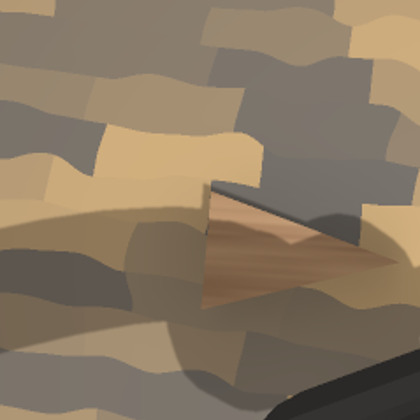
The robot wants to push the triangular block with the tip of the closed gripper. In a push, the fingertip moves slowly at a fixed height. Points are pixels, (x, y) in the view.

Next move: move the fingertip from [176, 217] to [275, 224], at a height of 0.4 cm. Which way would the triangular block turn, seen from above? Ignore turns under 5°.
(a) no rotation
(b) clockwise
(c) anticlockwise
b
